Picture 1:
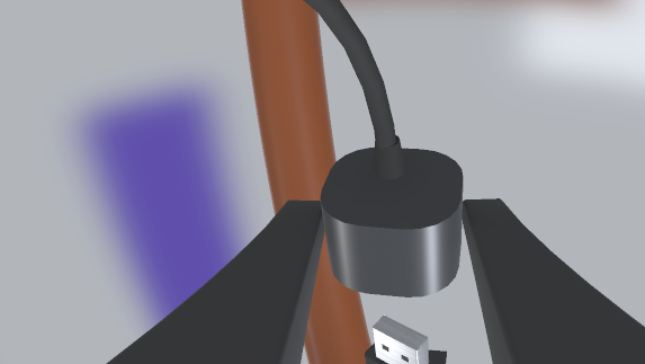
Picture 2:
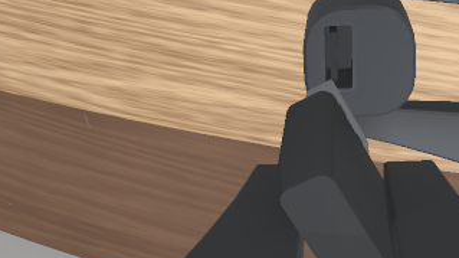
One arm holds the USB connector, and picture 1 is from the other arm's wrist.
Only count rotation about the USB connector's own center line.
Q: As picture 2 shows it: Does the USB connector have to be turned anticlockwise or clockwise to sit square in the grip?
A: Clockwise
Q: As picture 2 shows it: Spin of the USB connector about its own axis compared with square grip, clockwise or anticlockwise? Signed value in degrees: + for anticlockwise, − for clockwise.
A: 26.8
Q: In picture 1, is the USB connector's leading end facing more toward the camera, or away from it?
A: Toward
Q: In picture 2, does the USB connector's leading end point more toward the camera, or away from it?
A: Away
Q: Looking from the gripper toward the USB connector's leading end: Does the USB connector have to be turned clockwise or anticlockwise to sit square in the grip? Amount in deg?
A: Clockwise, 26.8°
